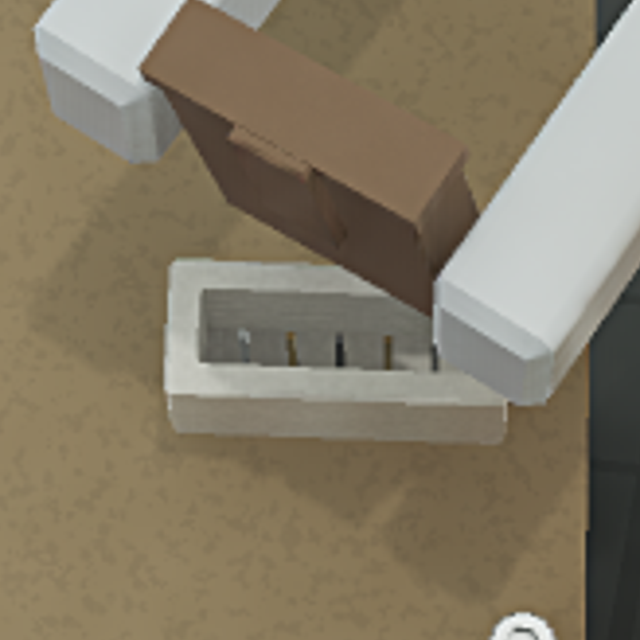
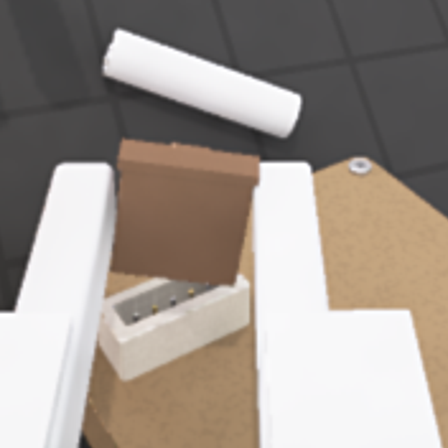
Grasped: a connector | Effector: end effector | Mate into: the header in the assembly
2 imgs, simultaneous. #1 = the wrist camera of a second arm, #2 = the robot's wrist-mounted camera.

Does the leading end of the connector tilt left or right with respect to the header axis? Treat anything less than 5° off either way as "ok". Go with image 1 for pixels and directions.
Right
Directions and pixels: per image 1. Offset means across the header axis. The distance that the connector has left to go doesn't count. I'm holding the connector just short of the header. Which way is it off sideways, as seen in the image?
Right.
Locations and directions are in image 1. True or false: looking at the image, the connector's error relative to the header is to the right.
True
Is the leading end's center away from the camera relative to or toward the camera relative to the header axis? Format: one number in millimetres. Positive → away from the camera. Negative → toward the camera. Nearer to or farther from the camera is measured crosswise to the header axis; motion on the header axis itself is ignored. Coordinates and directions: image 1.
+4.5
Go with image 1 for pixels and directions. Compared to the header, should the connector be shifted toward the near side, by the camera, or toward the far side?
Toward the near side, 4.5 mm.
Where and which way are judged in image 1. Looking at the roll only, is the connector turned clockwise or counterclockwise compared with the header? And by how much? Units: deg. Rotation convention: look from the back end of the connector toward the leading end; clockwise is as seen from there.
31.5° clockwise
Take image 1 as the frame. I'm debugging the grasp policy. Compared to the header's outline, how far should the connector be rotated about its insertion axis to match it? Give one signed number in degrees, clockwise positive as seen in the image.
-31.5°
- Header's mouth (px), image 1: (339, 330)
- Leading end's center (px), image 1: (362, 235)
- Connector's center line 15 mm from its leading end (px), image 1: (326, 161)
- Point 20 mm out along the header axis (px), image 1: (336, 244)
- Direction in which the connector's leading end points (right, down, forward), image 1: [0.12, 0.28, 0.95]
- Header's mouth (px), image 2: (172, 293)
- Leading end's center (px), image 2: (173, 270)
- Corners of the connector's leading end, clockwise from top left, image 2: (113, 252), (235, 266), (235, 288), (109, 273)
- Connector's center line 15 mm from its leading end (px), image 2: (183, 204)
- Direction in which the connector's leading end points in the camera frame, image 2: [-0.15, 0.90, 0.42]
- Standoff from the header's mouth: 10.6 mm
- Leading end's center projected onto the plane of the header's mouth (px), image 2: (175, 310)
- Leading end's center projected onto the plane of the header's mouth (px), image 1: (363, 281)
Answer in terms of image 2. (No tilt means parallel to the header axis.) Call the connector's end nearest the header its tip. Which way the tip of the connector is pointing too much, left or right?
It points too much to the left.
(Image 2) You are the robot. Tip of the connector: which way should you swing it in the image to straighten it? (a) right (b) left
a
